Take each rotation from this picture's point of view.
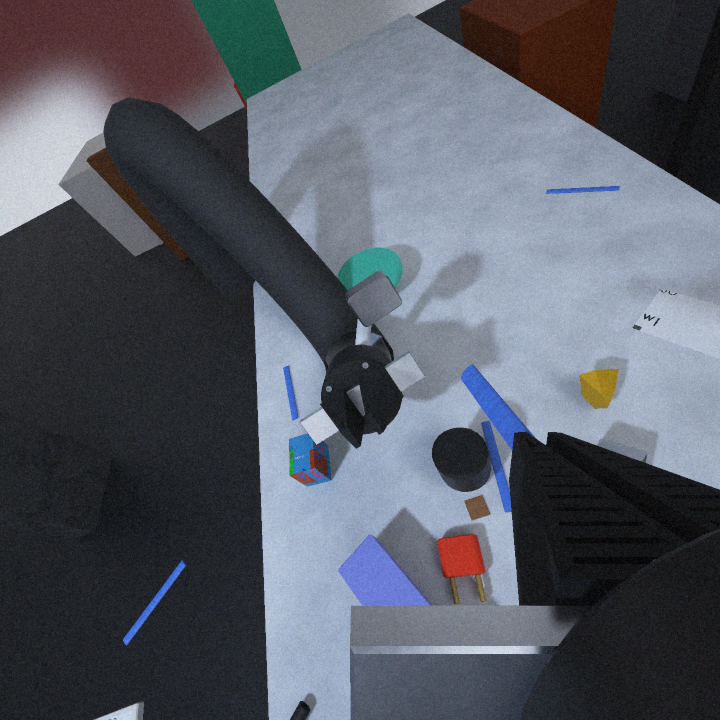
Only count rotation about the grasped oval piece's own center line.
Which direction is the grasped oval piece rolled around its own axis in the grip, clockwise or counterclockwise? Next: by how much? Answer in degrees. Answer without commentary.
32° clockwise
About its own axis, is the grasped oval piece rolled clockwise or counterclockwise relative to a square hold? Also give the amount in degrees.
32° clockwise
